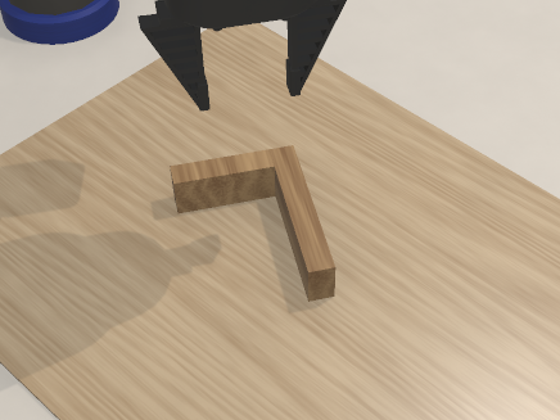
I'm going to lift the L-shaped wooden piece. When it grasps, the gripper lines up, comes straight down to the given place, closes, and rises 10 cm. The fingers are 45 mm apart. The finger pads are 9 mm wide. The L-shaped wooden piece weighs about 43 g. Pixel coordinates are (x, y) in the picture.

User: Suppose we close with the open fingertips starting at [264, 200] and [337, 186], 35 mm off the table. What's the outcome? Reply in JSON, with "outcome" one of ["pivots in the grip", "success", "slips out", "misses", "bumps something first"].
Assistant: {"outcome": "misses"}
